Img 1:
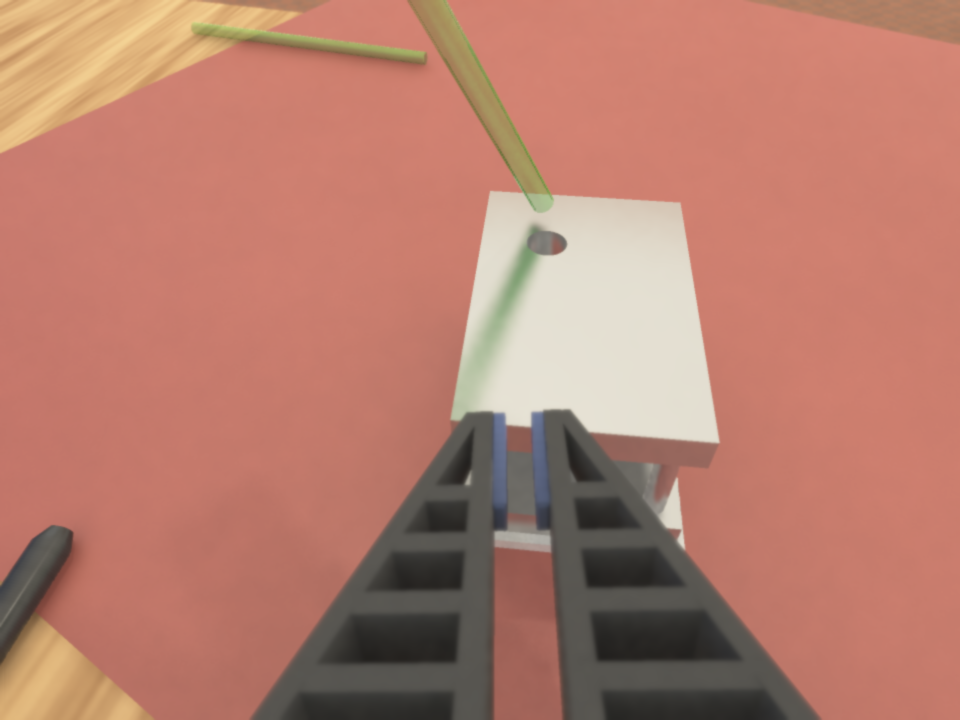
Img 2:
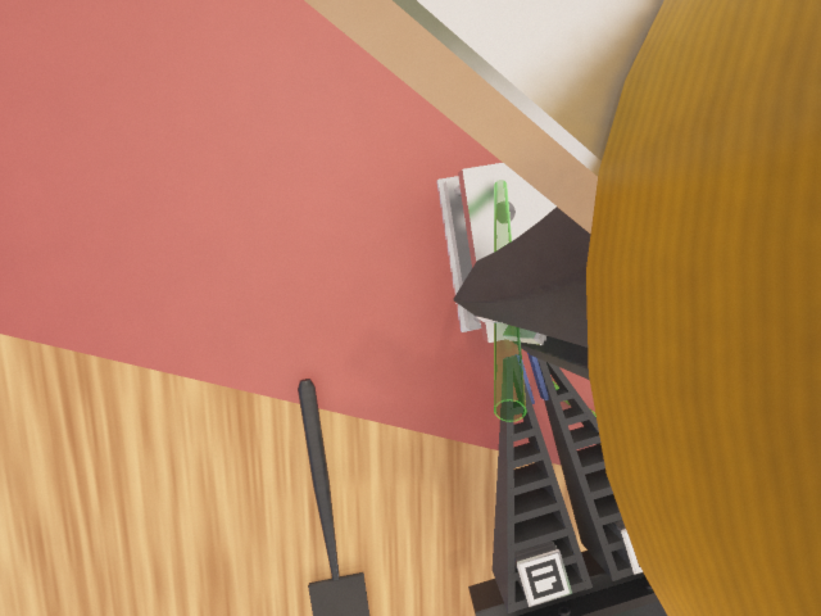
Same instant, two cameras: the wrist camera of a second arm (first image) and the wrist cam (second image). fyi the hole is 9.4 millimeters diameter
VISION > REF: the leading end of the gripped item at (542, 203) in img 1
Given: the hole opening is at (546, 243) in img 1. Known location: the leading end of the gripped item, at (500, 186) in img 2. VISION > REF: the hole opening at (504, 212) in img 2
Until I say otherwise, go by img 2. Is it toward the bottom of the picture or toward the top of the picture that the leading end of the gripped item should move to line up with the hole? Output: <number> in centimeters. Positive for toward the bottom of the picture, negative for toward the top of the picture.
1.05

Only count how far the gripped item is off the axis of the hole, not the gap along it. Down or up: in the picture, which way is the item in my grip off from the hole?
up

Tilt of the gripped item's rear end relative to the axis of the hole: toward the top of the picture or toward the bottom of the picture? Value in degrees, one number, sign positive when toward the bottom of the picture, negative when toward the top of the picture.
19

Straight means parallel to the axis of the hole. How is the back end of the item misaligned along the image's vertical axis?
Tilted down

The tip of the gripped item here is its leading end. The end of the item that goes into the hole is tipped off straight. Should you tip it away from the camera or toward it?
toward

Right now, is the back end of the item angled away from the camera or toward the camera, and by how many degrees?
Toward the camera, 25 degrees
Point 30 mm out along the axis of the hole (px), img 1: (557, 121)
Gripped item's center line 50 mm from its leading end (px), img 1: (454, 49)
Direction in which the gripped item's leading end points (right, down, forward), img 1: [0.39, 0.34, 0.86]
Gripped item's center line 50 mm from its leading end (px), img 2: (502, 237)
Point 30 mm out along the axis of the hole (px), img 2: (535, 204)
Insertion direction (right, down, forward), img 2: [-0.13, -0.13, 0.98]
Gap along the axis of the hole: 0.37 cm
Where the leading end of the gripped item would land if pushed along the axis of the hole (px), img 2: (497, 187)
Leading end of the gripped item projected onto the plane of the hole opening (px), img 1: (541, 216)
